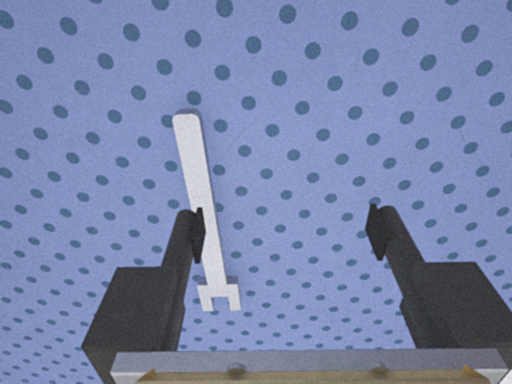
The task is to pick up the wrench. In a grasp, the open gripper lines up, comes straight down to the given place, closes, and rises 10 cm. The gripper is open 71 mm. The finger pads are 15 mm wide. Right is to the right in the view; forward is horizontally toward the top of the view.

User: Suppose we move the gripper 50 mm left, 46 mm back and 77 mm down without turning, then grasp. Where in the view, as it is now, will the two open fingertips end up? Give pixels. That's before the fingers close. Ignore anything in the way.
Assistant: [155, 198] and [254, 197]

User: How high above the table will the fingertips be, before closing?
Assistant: 6 mm

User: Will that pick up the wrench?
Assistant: Yes.

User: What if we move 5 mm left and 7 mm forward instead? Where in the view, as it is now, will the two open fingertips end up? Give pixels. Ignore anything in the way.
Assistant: [192, 207] and [358, 204]

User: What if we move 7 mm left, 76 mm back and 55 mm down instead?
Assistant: [215, 250] and [315, 249]

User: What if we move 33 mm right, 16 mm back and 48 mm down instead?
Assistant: [274, 186] and [396, 184]

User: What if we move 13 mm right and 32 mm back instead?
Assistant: [236, 269] and [380, 267]
